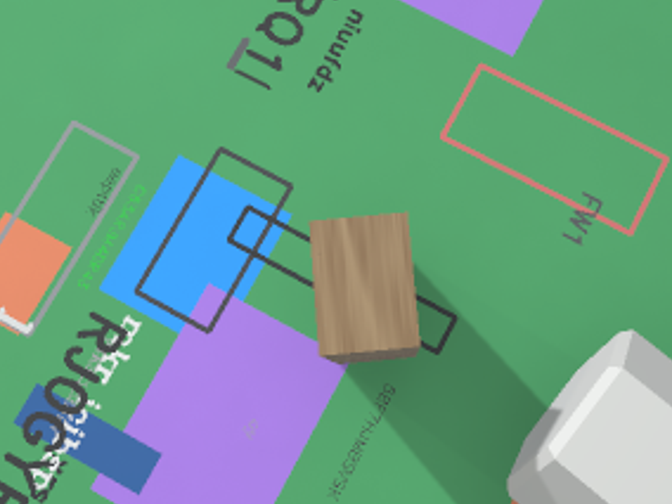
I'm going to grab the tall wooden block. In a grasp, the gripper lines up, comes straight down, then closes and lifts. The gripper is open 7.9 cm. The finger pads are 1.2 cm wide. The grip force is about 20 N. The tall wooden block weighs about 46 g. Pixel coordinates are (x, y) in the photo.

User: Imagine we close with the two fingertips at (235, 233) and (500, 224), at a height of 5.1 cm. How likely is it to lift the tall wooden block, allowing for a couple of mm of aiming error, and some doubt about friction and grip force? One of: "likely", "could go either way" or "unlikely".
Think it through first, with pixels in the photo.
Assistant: Way in: clear.
The fingers overlap it by 3.1 cm from their tips.
Width at the pads: 2.5 cm
Once gripped, the pads press on it head-on.
Weight: about 46 g
Center of mass: (368, 297), 1.7 cm horizontally from the middle of where it's gripped
The pads can hold that.
Answer: likely
